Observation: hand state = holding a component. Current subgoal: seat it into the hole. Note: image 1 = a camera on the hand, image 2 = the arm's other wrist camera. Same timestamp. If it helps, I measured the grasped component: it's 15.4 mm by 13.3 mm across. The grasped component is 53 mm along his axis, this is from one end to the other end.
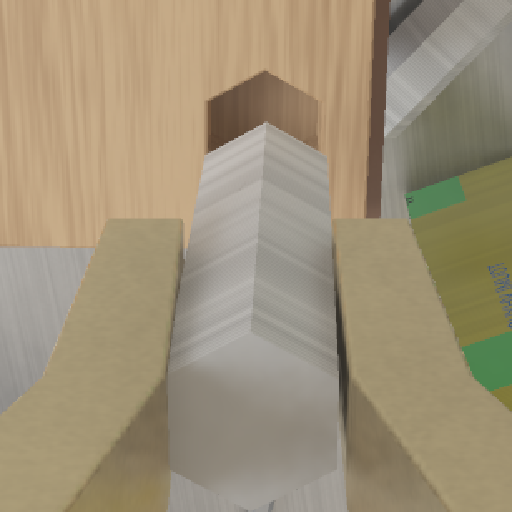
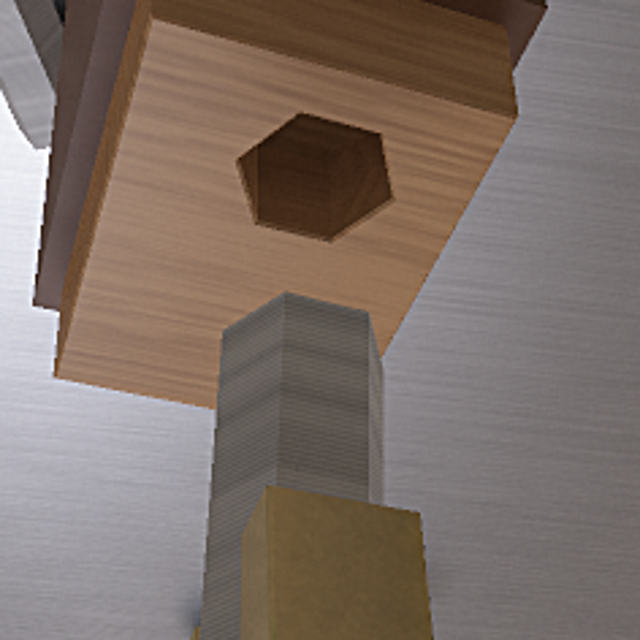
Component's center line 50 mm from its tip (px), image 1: (251, 405)
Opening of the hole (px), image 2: (316, 180)
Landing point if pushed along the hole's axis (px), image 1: (265, 120)

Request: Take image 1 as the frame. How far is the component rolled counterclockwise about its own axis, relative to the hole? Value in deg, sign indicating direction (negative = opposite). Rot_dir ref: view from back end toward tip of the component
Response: 1
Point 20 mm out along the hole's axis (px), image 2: (321, 331)
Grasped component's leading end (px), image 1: (266, 189)

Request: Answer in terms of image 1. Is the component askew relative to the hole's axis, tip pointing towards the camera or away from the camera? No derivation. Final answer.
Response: Away

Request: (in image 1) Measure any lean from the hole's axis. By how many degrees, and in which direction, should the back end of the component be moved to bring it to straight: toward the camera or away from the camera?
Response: 2°, away from the camera
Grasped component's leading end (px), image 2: (304, 350)

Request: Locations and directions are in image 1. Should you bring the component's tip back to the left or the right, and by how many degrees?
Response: The left, 2°

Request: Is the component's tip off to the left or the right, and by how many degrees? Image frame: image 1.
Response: The right, 2°
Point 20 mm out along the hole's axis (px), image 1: (265, 194)

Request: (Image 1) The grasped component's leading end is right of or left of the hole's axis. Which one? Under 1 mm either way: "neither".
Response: neither

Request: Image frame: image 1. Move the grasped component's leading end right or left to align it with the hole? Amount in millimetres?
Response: 0 mm
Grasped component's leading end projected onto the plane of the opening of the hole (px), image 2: (300, 176)
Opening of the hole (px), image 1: (264, 134)

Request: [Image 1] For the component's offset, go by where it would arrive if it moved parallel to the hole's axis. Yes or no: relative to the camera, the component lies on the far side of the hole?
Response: No

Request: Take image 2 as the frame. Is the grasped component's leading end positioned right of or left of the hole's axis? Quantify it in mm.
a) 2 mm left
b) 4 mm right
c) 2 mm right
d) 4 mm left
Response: a

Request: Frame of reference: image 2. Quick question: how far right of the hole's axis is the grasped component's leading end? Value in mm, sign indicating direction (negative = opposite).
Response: -2
